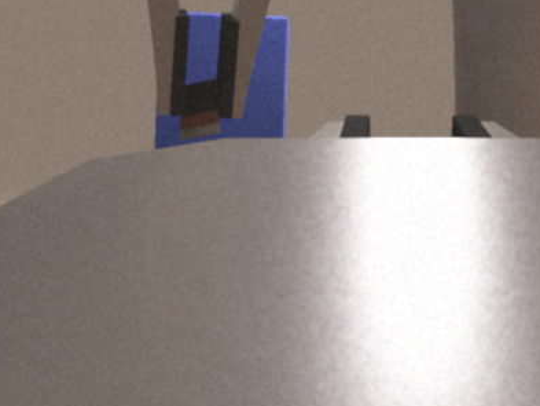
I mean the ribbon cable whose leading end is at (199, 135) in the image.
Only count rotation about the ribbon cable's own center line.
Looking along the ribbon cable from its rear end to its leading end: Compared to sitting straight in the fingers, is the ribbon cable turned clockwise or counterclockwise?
clockwise

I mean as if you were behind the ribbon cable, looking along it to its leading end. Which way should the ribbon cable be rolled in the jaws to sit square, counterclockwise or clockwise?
counterclockwise

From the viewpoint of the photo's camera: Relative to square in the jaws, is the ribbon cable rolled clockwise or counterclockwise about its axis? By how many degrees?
counterclockwise, 24.5°
